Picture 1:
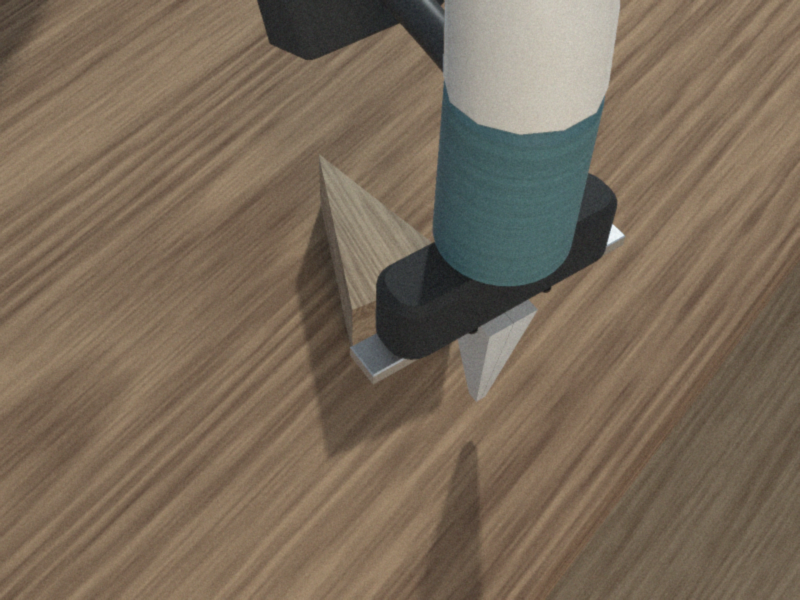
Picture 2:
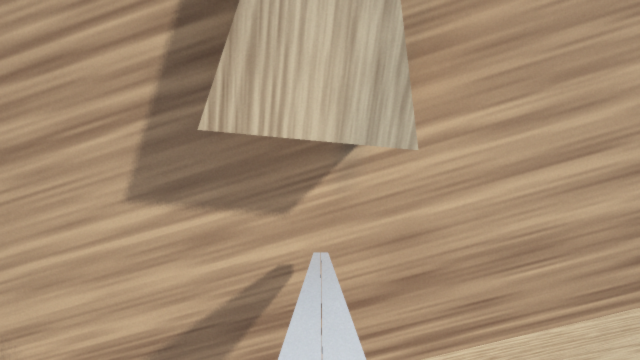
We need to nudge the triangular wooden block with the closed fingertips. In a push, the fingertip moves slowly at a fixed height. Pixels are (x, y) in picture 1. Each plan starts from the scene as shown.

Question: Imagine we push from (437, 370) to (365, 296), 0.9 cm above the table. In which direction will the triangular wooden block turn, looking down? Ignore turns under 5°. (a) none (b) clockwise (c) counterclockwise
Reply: b

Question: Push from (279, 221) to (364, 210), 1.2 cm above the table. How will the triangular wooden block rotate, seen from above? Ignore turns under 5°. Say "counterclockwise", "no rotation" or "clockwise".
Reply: clockwise

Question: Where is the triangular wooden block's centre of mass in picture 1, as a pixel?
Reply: (375, 265)

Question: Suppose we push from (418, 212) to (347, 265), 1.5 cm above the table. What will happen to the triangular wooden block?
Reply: It slides, and turns counterclockwise by about 30° (seen from above).

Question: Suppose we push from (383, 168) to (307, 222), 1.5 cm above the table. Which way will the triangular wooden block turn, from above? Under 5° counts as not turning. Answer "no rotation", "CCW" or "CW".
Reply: CCW

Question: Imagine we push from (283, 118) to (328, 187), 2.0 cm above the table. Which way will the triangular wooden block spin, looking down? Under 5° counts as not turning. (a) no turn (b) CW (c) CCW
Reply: a
